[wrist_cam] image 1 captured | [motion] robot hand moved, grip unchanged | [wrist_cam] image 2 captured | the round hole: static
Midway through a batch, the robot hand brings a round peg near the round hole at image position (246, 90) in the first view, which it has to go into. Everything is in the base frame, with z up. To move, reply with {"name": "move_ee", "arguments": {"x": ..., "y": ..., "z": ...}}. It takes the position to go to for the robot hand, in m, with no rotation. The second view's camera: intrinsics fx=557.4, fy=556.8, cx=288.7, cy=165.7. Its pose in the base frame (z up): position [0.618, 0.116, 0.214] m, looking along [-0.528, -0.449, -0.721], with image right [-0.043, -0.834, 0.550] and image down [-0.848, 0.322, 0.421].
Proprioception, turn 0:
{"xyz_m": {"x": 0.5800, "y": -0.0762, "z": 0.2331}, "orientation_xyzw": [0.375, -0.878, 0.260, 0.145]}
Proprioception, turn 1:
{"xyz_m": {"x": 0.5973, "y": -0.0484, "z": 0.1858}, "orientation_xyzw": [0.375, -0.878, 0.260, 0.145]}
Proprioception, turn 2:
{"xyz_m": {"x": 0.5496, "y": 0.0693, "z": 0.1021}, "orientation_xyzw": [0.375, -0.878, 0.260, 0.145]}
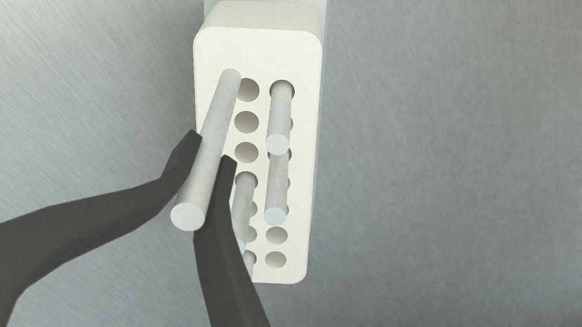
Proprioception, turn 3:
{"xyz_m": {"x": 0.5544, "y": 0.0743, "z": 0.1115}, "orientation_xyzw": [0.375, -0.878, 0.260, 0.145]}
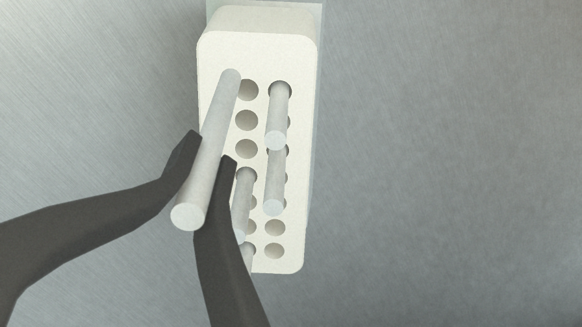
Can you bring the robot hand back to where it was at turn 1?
{"name": "move_ee", "arguments": {"x": 0.5973, "y": -0.0484, "z": 0.1858}}
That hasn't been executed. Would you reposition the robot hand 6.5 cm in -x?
{"name": "move_ee", "arguments": {"x": 0.4894, "y": 0.0743, "z": 0.1115}}
